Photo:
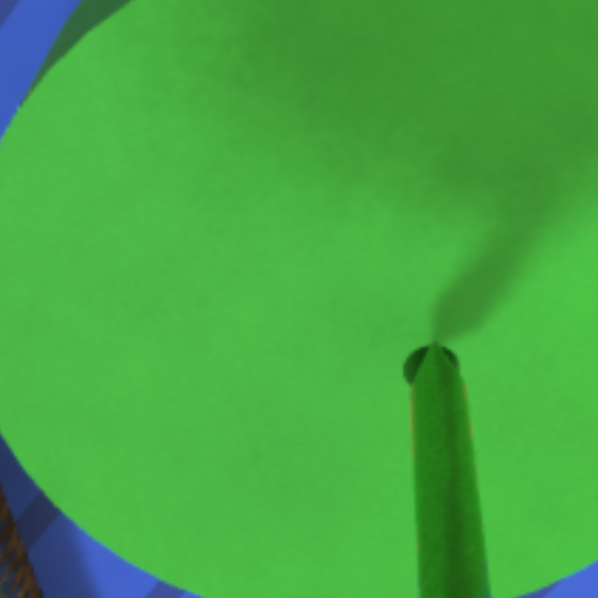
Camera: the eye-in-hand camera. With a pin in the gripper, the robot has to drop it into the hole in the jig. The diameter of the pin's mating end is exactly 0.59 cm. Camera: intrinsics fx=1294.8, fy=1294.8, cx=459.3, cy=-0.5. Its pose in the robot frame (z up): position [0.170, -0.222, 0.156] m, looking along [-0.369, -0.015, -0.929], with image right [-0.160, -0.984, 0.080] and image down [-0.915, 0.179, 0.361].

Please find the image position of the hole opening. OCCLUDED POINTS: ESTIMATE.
[431, 369]
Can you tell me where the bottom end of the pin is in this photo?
[434, 345]
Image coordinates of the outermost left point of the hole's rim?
[403, 372]
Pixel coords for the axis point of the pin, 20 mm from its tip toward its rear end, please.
[444, 464]
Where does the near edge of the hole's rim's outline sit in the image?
[429, 345]
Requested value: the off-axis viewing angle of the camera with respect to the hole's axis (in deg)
37°
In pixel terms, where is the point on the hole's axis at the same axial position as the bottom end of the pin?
[431, 370]
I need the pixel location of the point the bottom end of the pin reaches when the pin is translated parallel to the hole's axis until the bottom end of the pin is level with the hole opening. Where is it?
[434, 344]
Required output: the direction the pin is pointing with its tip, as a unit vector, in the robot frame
[-0.07, -0.01, -1.00]
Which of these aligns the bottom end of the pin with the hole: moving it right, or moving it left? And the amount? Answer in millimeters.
left, 0.6 mm
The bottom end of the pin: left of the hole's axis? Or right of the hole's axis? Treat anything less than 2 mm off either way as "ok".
ok
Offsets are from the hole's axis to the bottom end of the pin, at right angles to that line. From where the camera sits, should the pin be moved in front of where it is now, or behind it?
behind
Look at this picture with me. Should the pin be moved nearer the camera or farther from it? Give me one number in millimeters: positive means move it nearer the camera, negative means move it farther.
-3.2 mm
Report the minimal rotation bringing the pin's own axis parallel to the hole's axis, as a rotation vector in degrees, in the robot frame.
[0, -4, 0]
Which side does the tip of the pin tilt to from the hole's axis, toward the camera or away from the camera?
away
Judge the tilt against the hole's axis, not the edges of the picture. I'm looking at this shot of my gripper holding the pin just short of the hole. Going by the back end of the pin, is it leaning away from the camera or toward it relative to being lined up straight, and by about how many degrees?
Toward the camera, 4°
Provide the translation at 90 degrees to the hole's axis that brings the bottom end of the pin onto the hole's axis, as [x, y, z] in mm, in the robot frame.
[-3.1, 0.8, 0.0]
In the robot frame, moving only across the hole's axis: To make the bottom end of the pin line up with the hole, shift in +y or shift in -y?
+y
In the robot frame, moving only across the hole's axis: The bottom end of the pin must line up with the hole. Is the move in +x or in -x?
-x
